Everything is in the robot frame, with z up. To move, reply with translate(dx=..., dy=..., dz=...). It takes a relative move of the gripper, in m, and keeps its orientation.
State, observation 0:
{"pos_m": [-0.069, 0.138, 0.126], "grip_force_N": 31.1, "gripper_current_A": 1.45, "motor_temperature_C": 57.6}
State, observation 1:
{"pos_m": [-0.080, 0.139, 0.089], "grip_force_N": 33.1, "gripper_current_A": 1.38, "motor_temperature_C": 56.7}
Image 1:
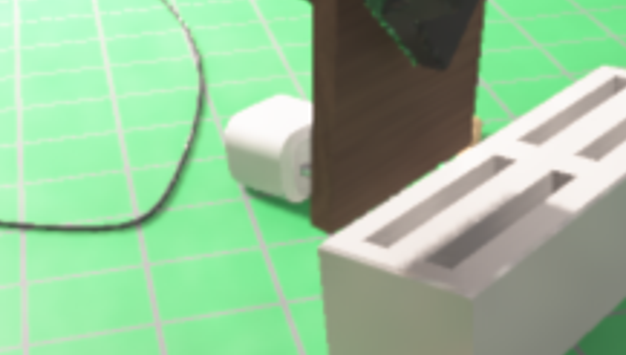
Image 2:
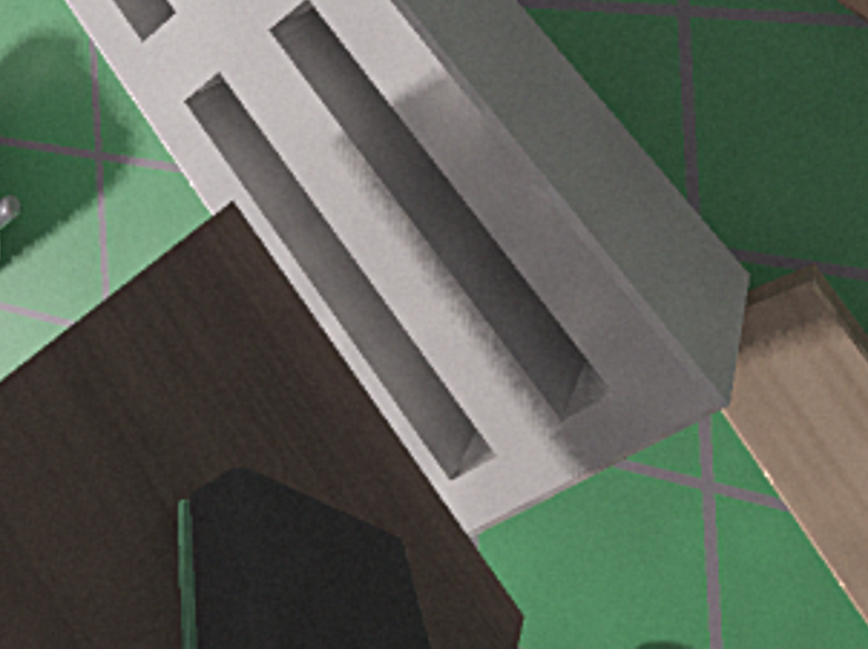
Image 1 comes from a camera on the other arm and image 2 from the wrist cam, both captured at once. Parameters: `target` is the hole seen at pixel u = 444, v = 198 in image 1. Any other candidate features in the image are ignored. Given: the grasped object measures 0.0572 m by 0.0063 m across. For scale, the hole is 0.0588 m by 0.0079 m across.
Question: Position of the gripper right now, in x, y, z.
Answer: [-0.080, 0.139, 0.089]
